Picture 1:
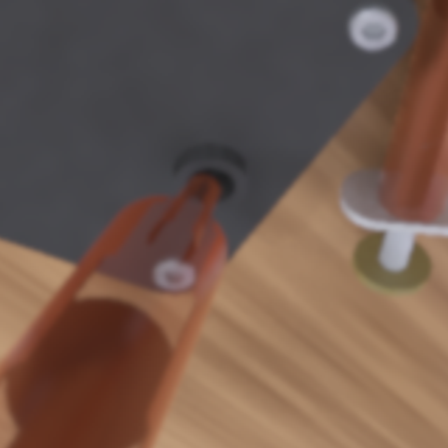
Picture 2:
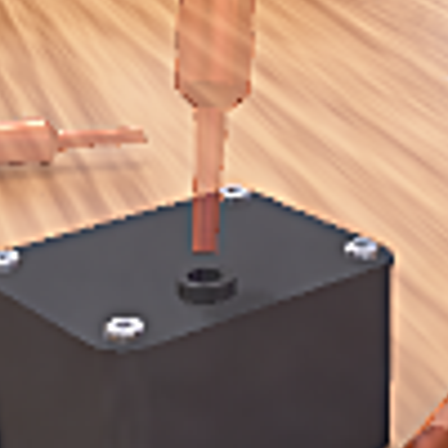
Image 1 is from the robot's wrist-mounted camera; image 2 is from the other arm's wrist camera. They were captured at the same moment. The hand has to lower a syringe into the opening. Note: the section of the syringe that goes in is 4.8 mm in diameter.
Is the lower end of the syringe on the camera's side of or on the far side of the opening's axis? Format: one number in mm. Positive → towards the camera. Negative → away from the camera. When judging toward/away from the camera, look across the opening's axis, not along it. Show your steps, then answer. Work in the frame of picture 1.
Picture 1: tip at (202, 190), opening at (211, 185)
Picture 2: tip at (204, 252), opening at (205, 275)
Let g be the gap along the axis, d the offset away from picture 1's camera, and s the offset to the right in picture 1
s ≈ -0.9 mm
In picture 1 it looks 0.6 mm out along the axis: 0.68 g + 0.73 d = 0.6
In picture 2 it looks 3.6 mm out along the axis: 0.92 g - 0.35 d - 0.18 s = 3.6
Solving: g = 3.0 mm, d = -2.0 mm
=> 2.0
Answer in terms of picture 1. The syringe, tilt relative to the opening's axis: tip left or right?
Right
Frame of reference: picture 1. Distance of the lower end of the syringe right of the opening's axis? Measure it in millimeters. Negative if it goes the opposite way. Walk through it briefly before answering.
Tip at (202, 190), opening at (211, 185)
Gap along the axis ≈ 3.0 mm
Pushed straight in, it lands at (203, 173)
Its miss has a component of 8.1 px left
Scale that way ≈ 8.57 px/mm
Offset = 8.1 / 8.57 = 0.9 mm
=> -0.9
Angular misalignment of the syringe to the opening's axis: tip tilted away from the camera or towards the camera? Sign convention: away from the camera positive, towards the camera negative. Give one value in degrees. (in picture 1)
29
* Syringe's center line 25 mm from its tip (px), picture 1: (166, 253)
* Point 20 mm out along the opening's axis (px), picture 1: (208, 310)
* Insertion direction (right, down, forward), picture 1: [-0.16, -0.71, 0.69]
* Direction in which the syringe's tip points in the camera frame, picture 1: [-0.11, -0.28, 0.95]
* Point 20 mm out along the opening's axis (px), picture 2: (198, 150)
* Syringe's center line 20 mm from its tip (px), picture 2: (210, 123)
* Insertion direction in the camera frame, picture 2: [-0.02, 0.88, 0.48]
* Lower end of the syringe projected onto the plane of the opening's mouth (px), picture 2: (205, 270)
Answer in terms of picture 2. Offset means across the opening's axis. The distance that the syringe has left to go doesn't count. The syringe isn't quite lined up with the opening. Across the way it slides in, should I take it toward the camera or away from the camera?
toward
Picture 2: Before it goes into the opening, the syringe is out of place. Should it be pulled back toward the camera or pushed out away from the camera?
Pulled back
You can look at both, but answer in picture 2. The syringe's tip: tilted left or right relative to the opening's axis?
Left
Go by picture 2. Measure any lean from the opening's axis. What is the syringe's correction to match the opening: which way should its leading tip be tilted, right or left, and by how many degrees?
Right, 6 degrees
